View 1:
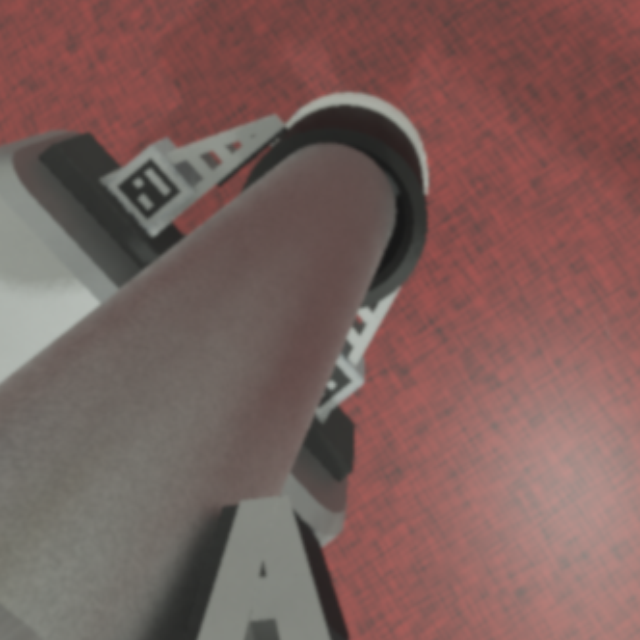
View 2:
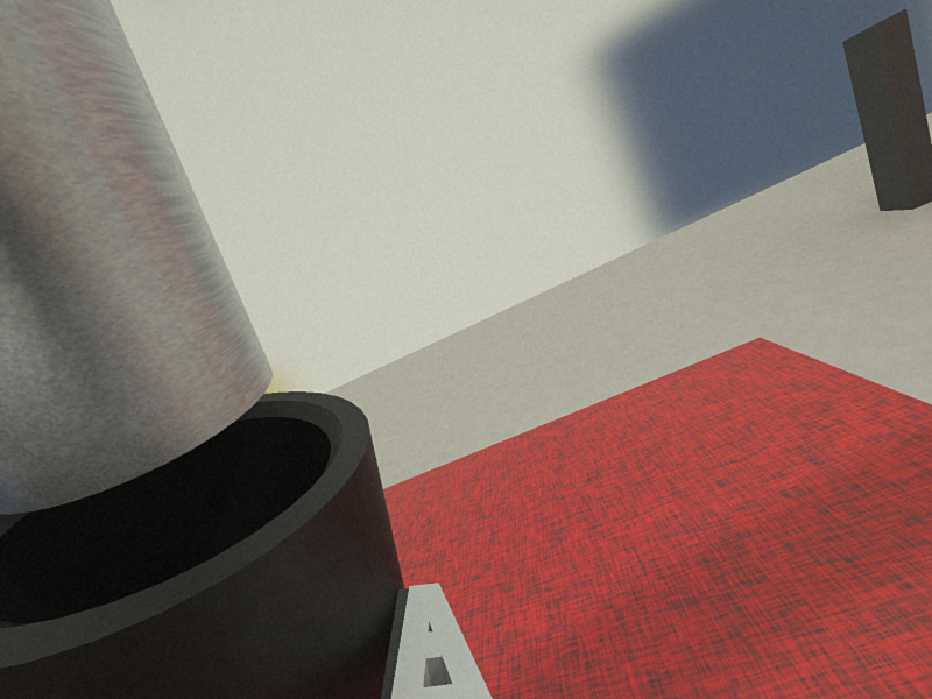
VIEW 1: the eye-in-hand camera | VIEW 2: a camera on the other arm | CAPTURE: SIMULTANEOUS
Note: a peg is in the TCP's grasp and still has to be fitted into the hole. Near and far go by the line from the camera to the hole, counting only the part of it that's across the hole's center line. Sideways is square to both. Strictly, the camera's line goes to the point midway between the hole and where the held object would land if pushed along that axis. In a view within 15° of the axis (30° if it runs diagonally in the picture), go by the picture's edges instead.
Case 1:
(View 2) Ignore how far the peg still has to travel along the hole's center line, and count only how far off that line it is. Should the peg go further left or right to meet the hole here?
right

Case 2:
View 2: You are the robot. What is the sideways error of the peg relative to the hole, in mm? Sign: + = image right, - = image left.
-1 mm

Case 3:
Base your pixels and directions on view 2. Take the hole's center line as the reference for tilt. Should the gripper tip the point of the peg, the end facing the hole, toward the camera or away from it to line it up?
Toward the camera

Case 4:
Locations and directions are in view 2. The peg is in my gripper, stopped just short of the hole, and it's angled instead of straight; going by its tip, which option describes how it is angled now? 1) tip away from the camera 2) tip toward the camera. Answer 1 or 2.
1

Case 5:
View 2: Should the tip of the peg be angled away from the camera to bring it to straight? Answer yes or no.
no

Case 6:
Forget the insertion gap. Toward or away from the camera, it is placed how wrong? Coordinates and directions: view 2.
Too far away from the camera

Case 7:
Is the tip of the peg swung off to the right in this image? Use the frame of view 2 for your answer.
Yes.
